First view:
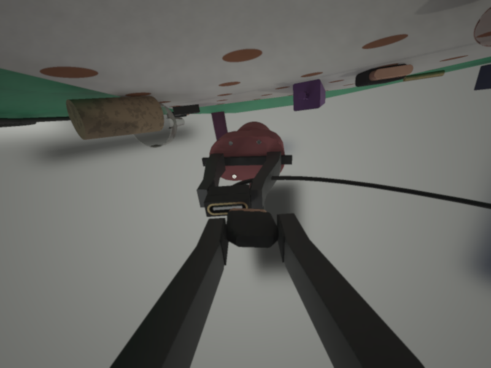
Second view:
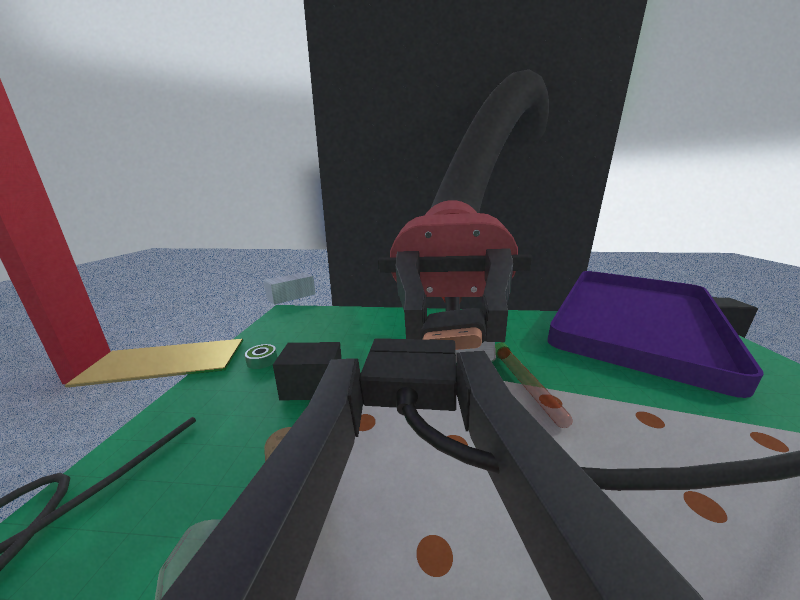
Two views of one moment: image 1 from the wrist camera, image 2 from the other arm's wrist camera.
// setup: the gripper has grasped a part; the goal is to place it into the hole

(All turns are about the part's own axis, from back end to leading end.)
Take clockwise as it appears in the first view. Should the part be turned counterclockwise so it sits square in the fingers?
Yes

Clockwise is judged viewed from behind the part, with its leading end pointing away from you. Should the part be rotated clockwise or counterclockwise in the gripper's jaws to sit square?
Counterclockwise

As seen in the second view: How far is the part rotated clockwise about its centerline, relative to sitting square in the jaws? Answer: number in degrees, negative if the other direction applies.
-10

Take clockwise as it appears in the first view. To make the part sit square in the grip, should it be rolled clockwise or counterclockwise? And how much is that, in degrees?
10° counterclockwise

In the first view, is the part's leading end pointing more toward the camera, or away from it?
Away
